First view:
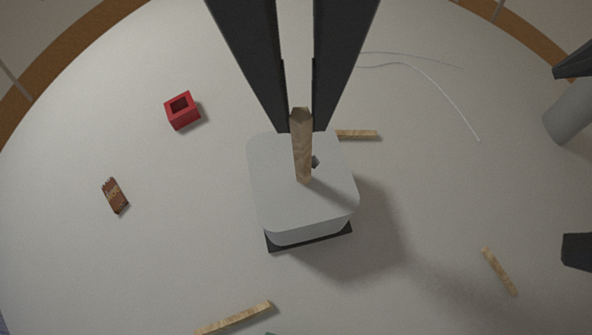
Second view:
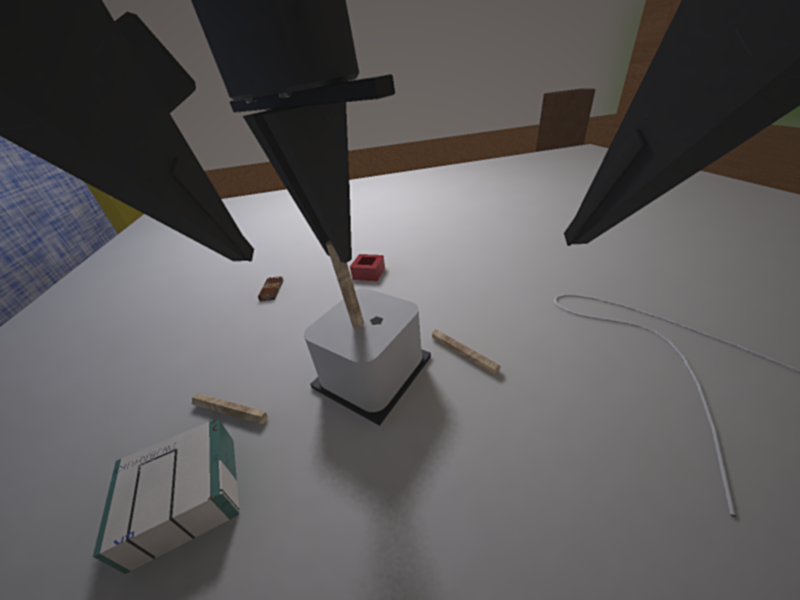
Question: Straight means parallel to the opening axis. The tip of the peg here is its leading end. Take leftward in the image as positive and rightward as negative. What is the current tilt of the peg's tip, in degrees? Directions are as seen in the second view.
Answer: -4°
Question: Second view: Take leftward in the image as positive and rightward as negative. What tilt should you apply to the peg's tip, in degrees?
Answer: 4°
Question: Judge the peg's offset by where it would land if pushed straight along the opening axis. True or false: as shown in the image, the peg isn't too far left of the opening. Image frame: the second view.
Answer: False
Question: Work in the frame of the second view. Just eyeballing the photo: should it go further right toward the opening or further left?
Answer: It should go further right.
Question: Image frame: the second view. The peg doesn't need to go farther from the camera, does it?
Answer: Yes, it does.
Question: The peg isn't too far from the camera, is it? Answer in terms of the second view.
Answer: No, it isn't.
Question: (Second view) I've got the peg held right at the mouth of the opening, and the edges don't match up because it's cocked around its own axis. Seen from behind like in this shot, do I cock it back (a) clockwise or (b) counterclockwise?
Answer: b
